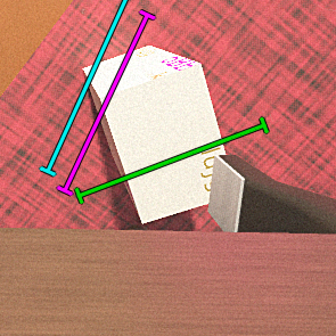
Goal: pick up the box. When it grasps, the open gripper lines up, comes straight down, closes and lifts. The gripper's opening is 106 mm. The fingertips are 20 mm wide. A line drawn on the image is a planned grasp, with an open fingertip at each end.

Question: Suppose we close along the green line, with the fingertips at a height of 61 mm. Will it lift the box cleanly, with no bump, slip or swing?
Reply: Yes.
